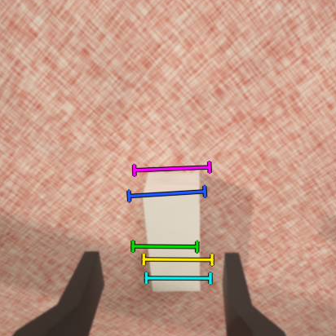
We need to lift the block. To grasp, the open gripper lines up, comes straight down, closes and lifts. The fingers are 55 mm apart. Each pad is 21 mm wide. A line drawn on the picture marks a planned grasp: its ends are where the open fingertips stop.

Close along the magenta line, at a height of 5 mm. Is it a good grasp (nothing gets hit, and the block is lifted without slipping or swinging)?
Yes.
